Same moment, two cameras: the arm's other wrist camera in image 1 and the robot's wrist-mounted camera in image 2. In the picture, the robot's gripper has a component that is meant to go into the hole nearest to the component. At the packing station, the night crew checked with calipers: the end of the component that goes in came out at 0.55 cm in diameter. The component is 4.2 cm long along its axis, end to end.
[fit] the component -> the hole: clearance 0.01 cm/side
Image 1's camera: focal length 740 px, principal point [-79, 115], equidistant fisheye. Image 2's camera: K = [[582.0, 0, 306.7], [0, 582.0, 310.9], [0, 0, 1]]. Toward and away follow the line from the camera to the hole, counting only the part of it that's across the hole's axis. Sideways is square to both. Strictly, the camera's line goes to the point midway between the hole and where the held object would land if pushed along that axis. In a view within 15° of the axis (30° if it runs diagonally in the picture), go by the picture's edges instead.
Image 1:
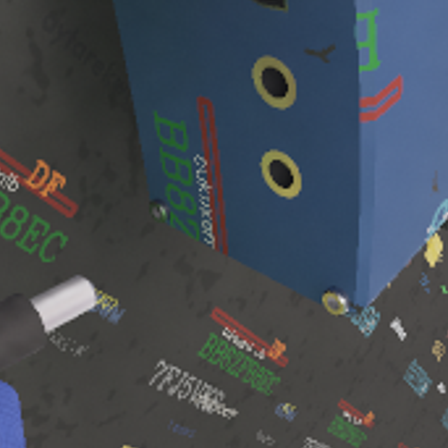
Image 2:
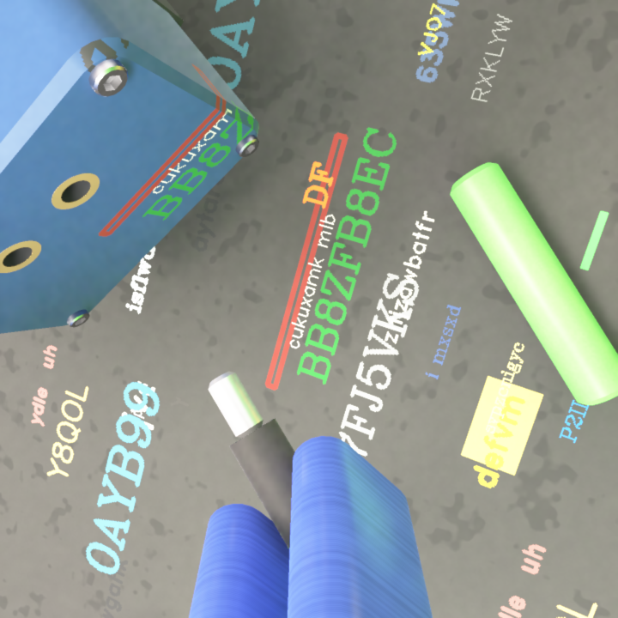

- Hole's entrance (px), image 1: [281, 174]
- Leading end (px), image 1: [88, 289]
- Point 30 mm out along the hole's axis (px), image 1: [161, 263]
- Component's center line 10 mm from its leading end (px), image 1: [34, 318]
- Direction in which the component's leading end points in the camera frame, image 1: [0.88, -0.32, 0.36]
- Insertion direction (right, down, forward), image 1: [0.85, -0.42, 0.31]
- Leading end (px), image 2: [219, 377]
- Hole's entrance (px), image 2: [75, 191]
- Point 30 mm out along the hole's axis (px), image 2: [172, 322]
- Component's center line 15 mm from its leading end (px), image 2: [264, 452]
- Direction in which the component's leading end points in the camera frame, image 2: [-0.52, -0.84, 0.12]
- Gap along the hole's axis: 41.8 mm
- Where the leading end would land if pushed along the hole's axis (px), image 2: [86, 197]
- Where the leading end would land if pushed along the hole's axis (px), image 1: [265, 163]
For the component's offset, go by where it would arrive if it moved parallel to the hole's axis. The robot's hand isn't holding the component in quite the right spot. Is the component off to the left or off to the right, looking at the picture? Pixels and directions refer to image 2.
It's off to the right.
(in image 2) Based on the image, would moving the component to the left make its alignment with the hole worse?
No
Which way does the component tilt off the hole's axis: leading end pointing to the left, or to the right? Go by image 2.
Right
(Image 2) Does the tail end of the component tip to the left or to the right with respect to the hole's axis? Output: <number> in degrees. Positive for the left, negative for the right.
6
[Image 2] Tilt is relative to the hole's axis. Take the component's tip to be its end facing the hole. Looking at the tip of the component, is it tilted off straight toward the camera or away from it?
Toward
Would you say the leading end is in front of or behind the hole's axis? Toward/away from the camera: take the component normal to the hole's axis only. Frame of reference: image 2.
Behind
